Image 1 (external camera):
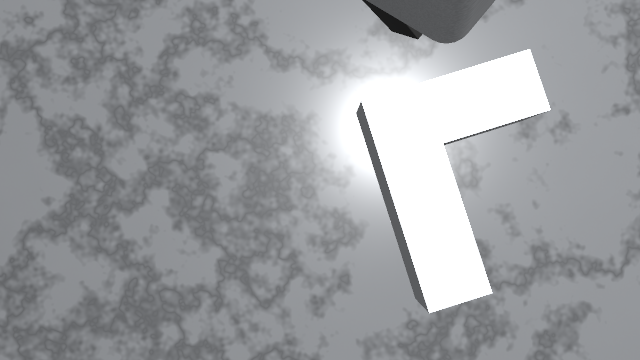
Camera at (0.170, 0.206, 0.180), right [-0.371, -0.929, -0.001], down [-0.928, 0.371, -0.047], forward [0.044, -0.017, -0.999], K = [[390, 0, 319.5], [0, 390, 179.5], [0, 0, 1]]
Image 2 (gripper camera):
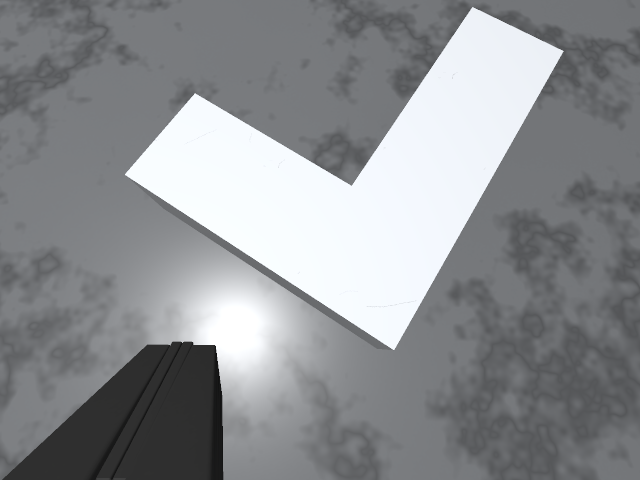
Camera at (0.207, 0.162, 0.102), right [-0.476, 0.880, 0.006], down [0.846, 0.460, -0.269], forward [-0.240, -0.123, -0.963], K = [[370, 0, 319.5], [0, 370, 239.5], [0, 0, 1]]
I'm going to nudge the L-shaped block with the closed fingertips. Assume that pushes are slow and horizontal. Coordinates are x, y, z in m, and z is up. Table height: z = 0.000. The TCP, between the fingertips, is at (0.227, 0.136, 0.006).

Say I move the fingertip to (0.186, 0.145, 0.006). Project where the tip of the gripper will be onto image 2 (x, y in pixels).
(300, 240)

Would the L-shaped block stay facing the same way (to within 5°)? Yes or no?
Yes
